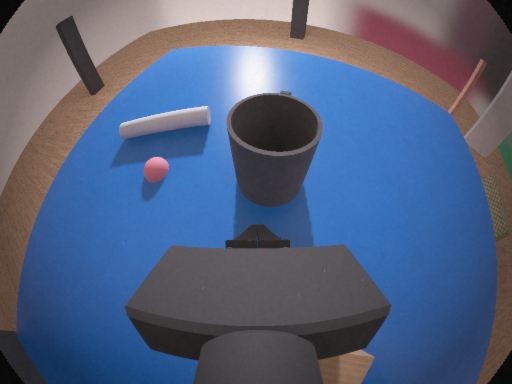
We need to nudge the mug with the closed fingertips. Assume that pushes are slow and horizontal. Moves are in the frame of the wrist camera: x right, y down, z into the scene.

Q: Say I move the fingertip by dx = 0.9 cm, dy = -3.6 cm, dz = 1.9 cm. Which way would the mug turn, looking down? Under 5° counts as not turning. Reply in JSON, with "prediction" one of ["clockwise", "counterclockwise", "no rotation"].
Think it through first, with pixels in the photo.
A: The push goes from (257, 227) to (266, 188).
In the photo, it goes mostly up.
The center of mass is at (273, 152). Projected to the push's height, it's at (271, 165).
The push's line passes through the center of mass.
Pushing up, through the center of mass, slides it with almost no turn.
Answer: {"prediction": "no rotation"}

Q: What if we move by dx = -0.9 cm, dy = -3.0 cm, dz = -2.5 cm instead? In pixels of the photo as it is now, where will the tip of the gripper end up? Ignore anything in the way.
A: (246, 195)
